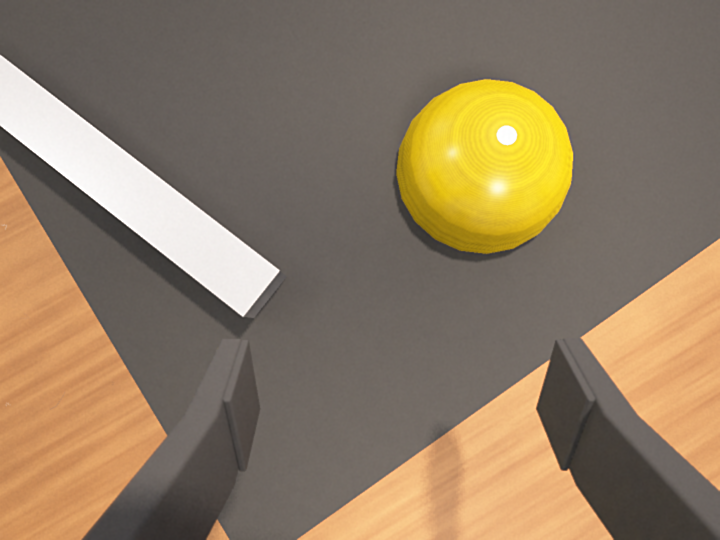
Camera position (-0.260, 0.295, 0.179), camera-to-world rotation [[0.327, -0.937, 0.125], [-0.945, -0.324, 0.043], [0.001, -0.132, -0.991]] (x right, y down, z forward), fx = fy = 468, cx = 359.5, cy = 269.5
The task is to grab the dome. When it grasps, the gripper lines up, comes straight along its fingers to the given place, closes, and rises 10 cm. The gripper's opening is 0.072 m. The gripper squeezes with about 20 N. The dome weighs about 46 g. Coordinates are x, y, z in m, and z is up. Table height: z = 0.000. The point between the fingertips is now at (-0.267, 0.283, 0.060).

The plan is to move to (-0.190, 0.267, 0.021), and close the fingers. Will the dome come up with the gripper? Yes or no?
No

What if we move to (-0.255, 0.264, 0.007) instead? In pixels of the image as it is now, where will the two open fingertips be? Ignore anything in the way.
(346, 348) and (544, 348)

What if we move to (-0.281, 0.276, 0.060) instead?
(261, 441) and (555, 440)

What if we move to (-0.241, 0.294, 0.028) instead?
(272, 279) and (494, 279)

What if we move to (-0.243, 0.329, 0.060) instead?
(119, 228) and (397, 228)
